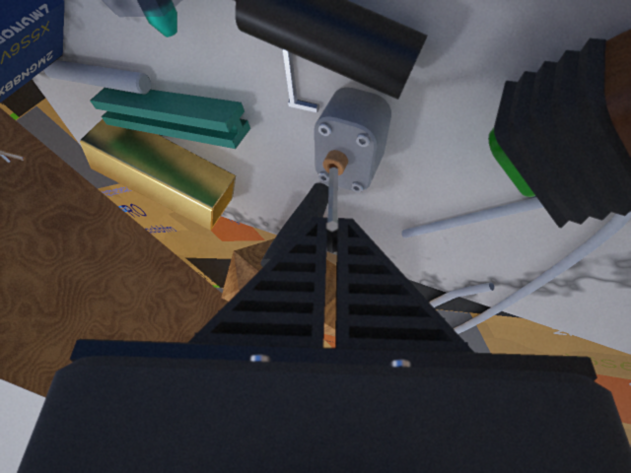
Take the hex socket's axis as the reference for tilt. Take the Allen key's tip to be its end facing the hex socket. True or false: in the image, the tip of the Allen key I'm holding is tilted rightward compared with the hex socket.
False

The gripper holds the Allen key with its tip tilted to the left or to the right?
The tip is tilted to the left.

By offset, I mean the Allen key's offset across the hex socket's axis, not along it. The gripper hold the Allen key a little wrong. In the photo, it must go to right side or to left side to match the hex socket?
Left side

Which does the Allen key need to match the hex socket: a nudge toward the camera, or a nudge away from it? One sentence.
It needs a nudge away from the camera.

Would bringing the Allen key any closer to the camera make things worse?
Yes

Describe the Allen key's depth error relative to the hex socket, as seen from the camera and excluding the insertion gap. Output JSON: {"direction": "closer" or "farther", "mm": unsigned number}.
{"direction": "closer", "mm": 9.7}
